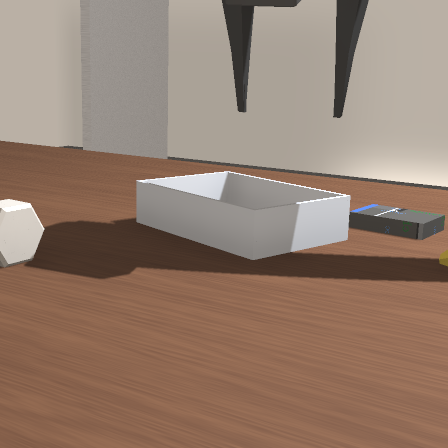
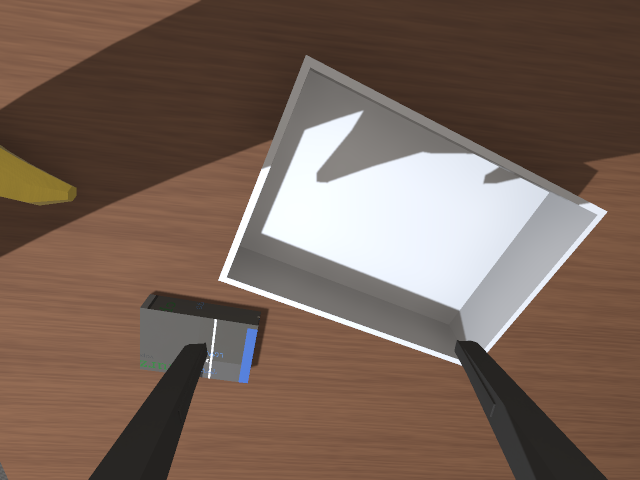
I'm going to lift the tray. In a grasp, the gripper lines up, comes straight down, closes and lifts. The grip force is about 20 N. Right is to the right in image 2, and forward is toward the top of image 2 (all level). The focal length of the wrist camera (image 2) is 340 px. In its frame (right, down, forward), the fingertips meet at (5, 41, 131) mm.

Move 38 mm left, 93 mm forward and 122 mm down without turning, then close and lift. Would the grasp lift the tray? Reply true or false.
false

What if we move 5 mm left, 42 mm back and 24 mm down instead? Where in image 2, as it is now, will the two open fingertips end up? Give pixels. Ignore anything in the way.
(222, 379) and (413, 376)

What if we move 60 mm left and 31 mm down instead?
(92, 303) and (302, 301)

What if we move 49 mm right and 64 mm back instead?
(332, 451) and (534, 446)

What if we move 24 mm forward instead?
(197, 295) and (466, 294)
